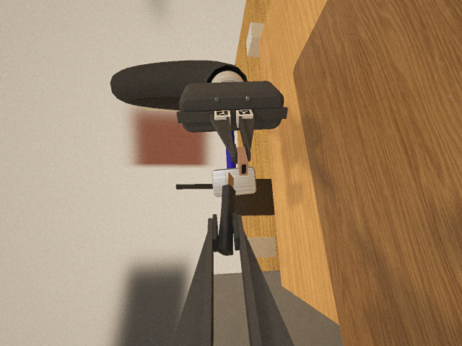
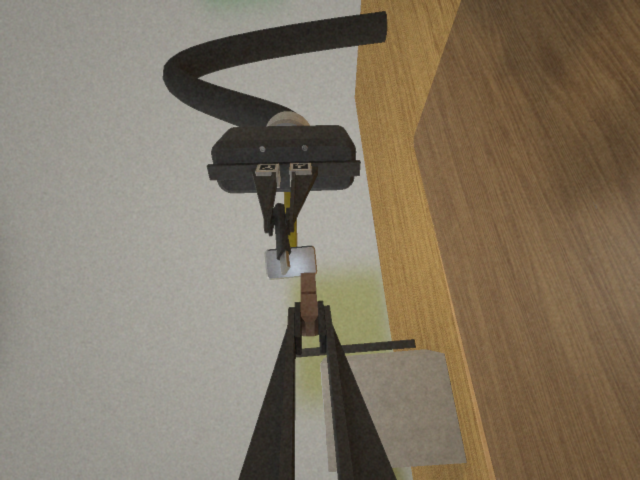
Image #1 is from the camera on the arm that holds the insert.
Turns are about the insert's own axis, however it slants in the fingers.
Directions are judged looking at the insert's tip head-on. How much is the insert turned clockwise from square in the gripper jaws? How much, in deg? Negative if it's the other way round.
28
